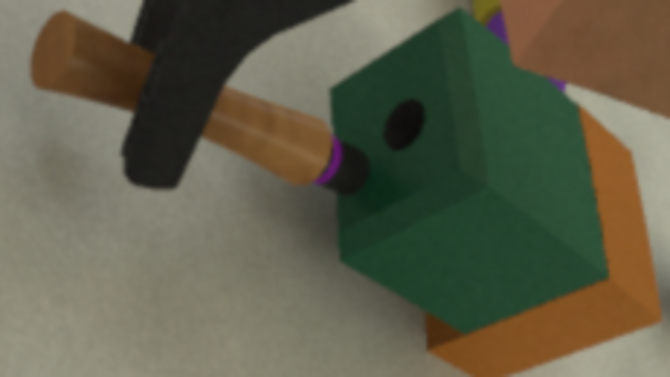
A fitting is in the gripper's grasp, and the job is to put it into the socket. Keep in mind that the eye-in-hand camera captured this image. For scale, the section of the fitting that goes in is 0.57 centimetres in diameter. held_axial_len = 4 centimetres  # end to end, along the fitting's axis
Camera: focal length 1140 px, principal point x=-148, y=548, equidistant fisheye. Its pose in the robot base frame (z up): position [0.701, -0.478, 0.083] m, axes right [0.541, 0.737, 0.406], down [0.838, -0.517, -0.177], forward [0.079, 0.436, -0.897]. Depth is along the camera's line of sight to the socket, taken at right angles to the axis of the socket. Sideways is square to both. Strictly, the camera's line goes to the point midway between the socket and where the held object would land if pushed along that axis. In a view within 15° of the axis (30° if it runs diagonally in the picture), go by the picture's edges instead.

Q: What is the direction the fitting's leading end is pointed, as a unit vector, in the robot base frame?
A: [0.62, 0.78, 0.01]
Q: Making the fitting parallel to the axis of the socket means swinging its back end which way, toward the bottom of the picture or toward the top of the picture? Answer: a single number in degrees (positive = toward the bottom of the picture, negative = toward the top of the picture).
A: -5
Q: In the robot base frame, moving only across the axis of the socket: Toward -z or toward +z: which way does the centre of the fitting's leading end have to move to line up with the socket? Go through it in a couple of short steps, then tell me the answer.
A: Move toward the bottom of the picture ≈ -7.7 mm, along [0.46, -0.47, -0.76]
Move away from the viewer ≈ -2.2 mm, along [-0.53, 0.54, -0.65]
z: -7.7 × -0.76 + -2.2 × -0.65 = 7.3 mm
So: +z
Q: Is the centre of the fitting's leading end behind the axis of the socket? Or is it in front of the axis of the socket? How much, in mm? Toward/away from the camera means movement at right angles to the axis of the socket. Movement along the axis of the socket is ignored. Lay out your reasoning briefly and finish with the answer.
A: Leading end at x=352, y=172, socket at x=404, y=124
Gap along the axis ≈ 1.2 mm
Pushed straight in, it lands at x=359, y=176
Its miss has a component of 12.3 px away from the viewer
Scale that way ≈ 5.68 px/mm
Offset = 12.3 / 5.68 = 2.2 mm
So: Behind, 2.2 mm
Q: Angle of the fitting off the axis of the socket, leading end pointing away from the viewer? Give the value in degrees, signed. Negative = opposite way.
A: 5
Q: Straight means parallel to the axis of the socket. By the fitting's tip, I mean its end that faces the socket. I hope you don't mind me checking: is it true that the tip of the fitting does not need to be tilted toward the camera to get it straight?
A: No
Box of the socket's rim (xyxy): [383, 99, 425, 150]
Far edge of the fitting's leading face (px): x=337, y=162
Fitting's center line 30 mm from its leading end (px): x=136, y=81
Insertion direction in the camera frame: [0.90, 0.24, 0.36]
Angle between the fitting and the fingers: 66 deg
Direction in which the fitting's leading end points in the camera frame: [0.92, 0.12, 0.38]
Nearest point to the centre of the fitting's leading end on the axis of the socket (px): x=397, y=120
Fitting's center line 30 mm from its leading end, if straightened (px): x=136, y=50
